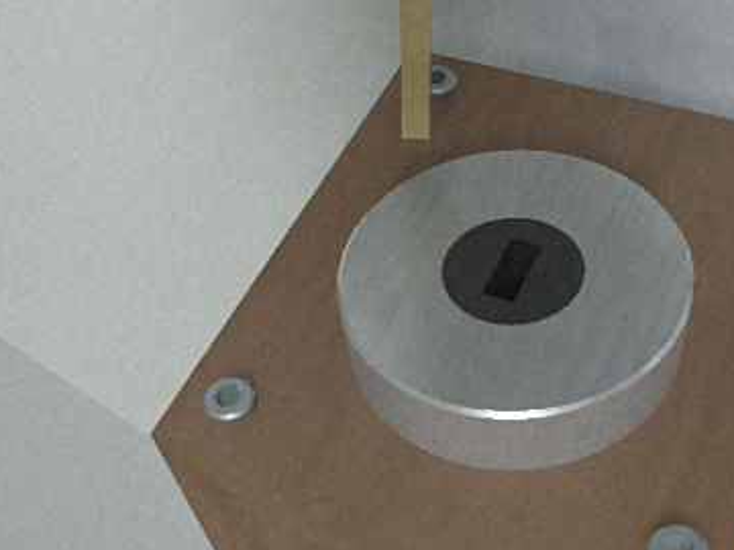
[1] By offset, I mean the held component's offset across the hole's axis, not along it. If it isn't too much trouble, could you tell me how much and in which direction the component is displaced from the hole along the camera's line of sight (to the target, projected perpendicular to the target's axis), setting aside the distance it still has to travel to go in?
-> 15.4 mm away from the camera
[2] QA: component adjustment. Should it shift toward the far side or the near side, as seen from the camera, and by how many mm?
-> Near side, 15.4 mm
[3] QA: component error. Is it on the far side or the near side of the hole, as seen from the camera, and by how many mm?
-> Far side, 15.4 mm
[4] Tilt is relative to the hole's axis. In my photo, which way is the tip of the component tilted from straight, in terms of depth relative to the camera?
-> Toward the camera
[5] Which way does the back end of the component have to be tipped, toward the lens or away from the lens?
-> Toward the lens
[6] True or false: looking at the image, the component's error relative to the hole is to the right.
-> False
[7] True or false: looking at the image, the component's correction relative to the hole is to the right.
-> True
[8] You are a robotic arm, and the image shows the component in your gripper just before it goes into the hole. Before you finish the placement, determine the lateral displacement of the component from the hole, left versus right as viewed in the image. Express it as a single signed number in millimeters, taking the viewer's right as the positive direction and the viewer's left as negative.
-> -7.9 mm
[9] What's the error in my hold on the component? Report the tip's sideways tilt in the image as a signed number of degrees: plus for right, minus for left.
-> -5°
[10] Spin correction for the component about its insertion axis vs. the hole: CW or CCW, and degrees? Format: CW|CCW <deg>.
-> CW 22
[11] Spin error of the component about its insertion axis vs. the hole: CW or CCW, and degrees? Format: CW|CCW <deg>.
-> CCW 22
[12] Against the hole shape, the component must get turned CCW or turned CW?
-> CW
